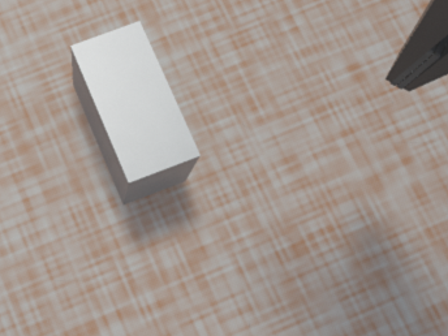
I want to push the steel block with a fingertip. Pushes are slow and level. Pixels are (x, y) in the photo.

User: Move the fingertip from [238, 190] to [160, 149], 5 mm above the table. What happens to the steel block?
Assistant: It slides, and turns clockwise by about 10° (seen from above).
